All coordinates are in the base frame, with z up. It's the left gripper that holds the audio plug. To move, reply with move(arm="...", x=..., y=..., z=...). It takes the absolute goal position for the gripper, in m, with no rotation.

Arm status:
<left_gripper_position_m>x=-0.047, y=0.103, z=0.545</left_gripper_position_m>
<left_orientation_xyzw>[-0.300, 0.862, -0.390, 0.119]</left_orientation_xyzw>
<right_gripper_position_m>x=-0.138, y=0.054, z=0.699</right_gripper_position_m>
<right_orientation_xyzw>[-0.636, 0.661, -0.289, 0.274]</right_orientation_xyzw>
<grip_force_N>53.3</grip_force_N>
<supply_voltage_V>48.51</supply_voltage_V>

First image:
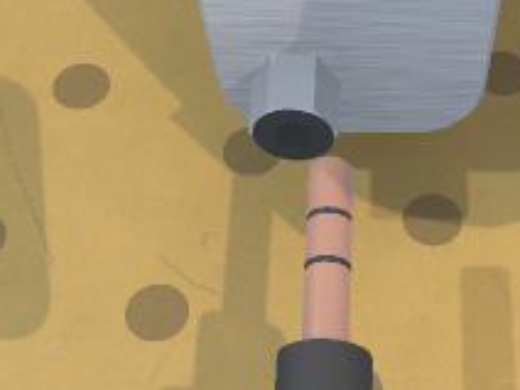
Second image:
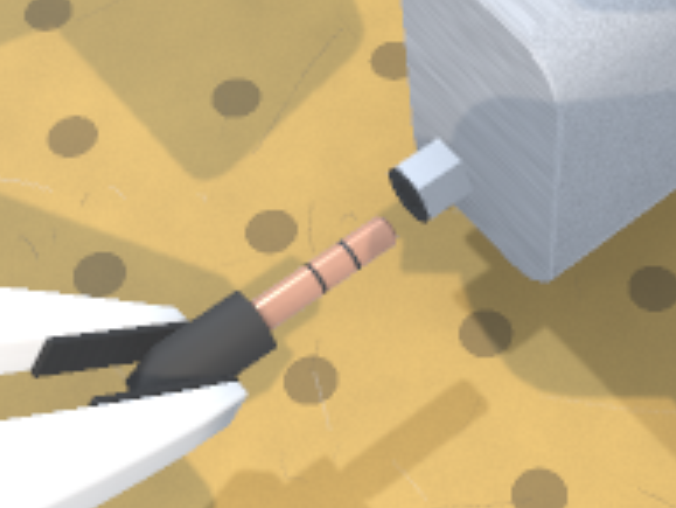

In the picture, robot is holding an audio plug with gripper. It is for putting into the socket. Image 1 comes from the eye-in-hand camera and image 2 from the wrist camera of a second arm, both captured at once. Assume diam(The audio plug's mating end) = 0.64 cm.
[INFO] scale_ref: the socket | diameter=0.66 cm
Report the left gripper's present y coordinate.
0.103 m
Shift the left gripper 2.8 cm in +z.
move(arm="left", x=-0.047, y=0.103, z=0.573)
